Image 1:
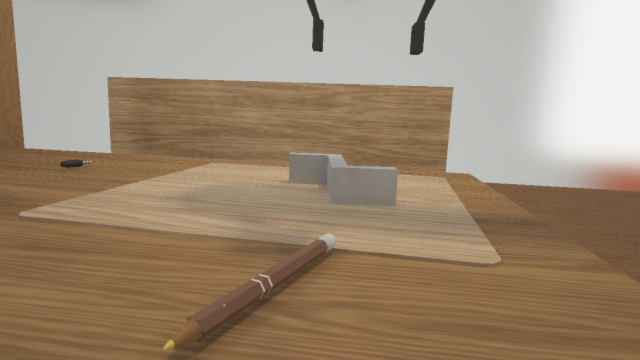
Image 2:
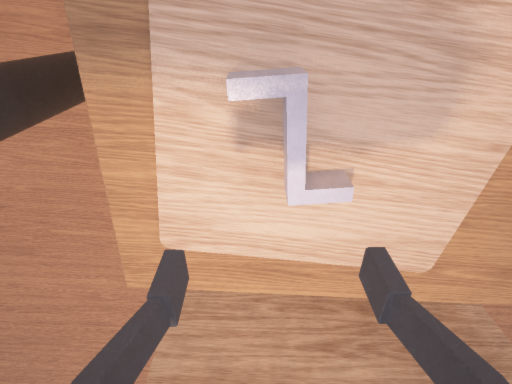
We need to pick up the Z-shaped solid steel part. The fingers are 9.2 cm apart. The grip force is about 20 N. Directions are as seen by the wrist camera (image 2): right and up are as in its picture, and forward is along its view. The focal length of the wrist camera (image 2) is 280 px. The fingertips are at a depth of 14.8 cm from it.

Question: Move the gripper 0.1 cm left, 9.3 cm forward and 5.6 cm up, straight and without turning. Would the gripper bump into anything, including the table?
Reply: No.

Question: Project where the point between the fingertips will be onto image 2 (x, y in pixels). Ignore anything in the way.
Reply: (266, 170)

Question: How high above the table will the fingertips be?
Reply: 3.8 cm

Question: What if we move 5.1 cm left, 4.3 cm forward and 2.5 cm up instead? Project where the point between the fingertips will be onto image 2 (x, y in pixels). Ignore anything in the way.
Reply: (195, 211)

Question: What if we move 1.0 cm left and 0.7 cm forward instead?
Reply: (256, 260)
